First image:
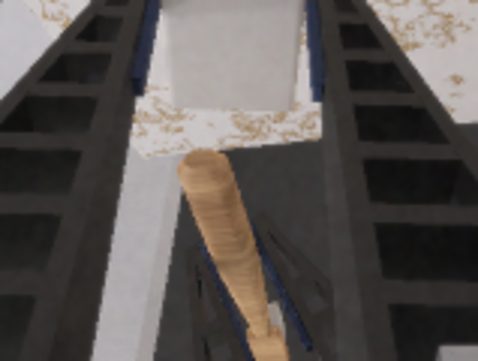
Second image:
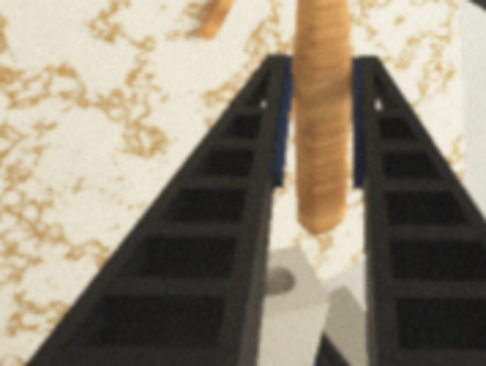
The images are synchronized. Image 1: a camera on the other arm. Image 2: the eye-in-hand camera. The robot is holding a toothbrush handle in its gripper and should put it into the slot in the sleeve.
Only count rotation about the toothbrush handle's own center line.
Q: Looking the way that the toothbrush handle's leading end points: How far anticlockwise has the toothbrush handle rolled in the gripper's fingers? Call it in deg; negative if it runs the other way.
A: 23.9
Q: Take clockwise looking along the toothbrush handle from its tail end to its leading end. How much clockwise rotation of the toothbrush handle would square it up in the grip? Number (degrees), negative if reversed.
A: 23.9
